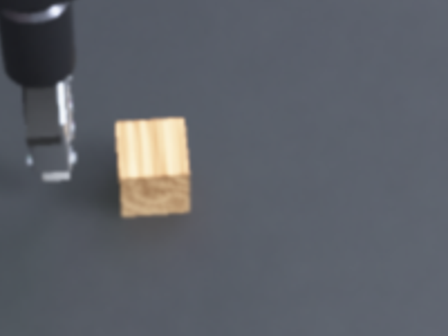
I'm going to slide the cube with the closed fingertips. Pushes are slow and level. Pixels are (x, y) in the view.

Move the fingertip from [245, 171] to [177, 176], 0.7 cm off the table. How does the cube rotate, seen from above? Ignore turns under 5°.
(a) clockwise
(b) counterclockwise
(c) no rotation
c
